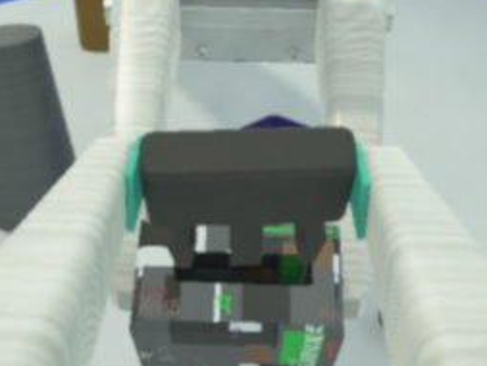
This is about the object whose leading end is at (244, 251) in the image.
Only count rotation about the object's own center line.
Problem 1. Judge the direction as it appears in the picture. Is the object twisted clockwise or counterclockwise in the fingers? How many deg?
Counterclockwise, 4.0 deg
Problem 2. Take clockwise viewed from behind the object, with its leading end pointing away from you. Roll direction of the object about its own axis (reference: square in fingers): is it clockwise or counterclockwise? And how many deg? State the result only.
Counterclockwise, 4.0 deg
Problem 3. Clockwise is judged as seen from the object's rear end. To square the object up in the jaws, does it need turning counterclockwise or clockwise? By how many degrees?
Clockwise, 4.0 deg
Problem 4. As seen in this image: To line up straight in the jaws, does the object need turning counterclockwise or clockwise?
Clockwise
